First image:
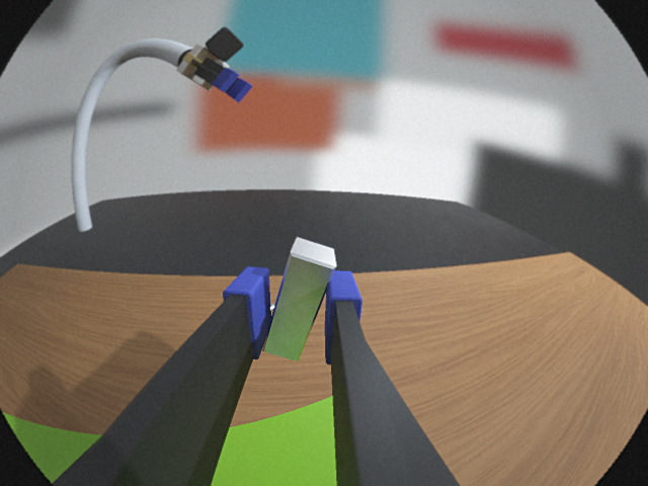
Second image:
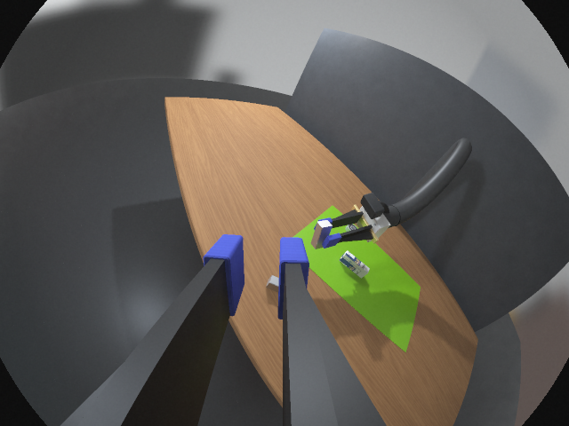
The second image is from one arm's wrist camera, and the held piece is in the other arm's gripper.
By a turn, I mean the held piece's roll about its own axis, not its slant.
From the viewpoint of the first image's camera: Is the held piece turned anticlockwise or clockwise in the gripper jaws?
clockwise
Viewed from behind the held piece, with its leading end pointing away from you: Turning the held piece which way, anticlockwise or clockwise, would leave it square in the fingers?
anticlockwise
